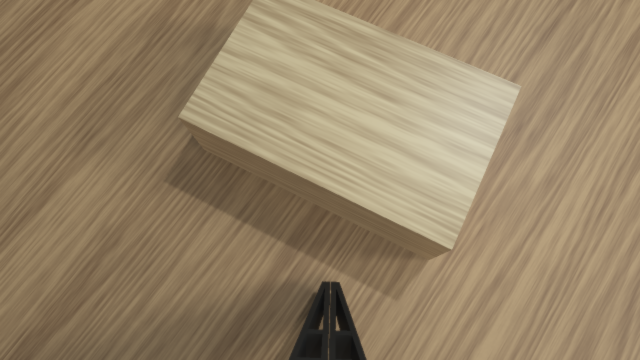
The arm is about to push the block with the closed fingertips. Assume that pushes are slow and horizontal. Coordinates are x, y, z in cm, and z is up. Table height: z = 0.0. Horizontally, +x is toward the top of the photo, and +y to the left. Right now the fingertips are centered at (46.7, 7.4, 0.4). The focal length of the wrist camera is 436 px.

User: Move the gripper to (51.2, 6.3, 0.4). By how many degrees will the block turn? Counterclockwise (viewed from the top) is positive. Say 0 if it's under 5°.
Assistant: 12
